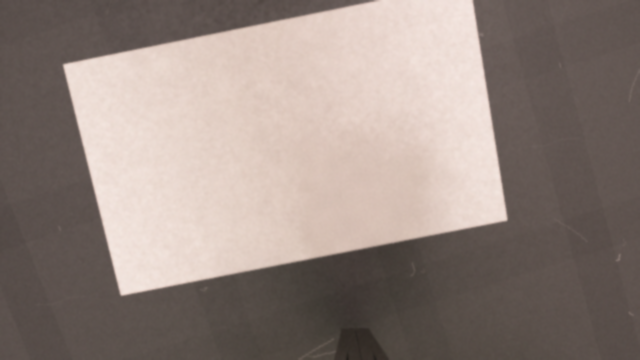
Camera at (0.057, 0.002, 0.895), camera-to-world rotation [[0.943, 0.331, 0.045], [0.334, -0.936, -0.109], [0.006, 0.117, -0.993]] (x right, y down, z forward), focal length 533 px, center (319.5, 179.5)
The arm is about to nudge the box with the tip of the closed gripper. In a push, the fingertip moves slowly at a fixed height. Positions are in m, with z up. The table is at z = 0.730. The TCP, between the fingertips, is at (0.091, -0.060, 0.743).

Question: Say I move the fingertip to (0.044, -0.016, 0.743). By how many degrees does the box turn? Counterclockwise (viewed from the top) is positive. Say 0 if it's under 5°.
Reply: -19

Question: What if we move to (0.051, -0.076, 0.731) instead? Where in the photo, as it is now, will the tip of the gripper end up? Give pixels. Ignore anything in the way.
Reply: (218, 340)
